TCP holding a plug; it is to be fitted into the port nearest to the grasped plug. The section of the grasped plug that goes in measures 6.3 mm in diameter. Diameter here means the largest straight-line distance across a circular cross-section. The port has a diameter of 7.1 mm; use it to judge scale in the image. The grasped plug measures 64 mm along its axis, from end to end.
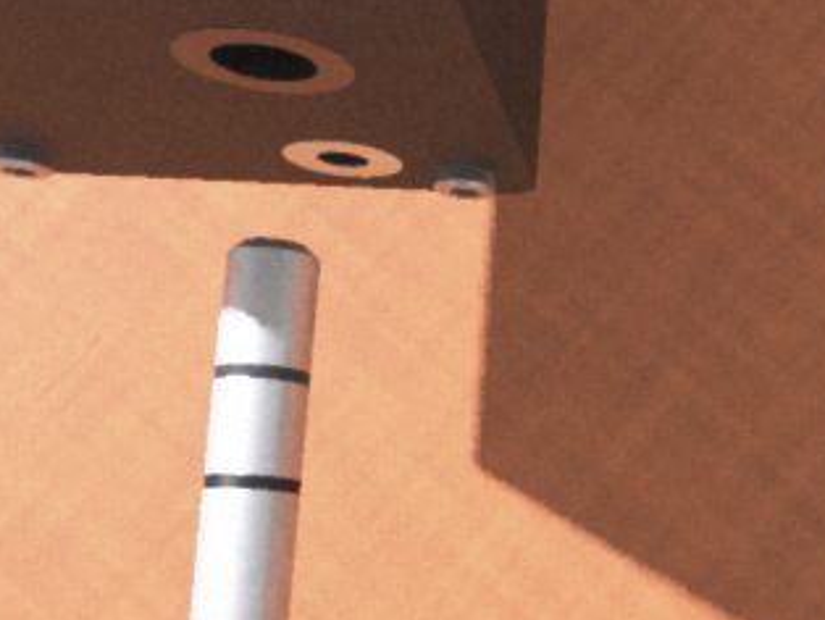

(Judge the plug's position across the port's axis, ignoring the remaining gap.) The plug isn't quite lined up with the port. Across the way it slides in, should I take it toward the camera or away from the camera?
toward

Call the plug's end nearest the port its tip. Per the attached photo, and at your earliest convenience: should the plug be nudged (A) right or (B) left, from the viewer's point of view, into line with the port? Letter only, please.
B
